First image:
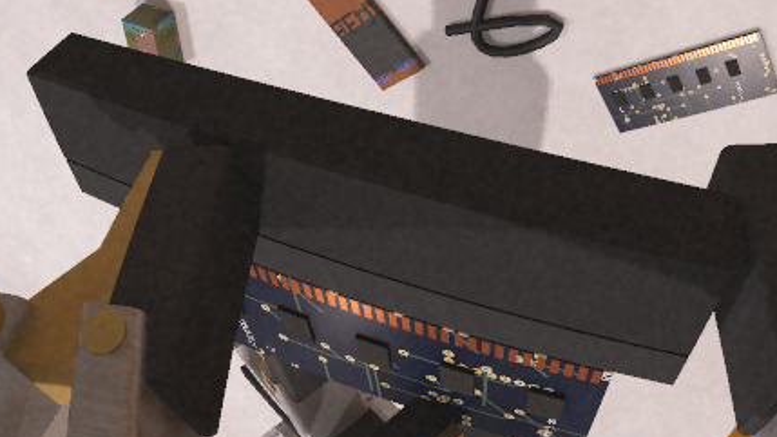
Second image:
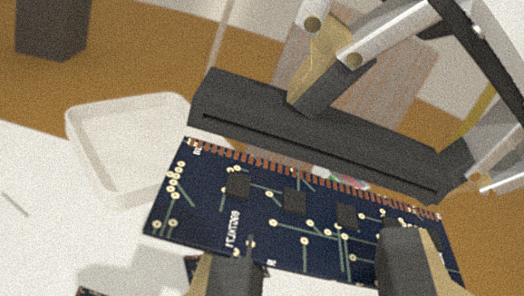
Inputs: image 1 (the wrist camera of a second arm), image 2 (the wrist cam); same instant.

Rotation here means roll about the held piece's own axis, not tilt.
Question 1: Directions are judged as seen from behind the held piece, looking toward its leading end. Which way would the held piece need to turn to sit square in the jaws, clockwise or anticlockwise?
Anticlockwise

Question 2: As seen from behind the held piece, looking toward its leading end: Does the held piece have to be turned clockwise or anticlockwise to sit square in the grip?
Anticlockwise

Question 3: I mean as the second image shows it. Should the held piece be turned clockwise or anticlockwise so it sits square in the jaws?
Anticlockwise
